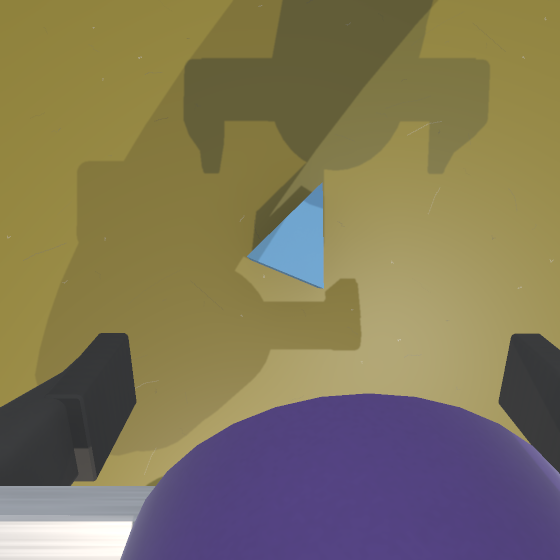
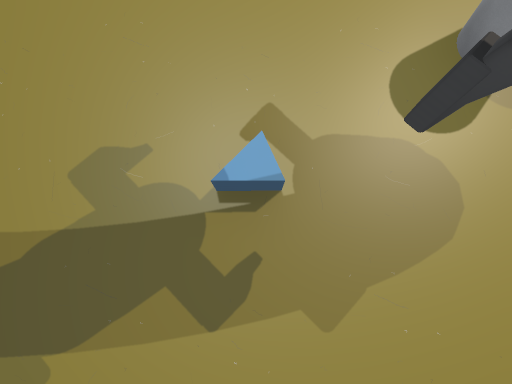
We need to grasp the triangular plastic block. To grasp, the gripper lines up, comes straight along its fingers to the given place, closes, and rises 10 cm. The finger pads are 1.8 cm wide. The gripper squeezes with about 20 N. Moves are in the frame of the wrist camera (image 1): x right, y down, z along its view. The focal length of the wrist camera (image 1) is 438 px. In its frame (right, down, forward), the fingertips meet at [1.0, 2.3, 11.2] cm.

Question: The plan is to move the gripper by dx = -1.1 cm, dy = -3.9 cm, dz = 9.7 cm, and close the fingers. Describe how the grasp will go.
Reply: It's held firmly, and lifts cleanly.
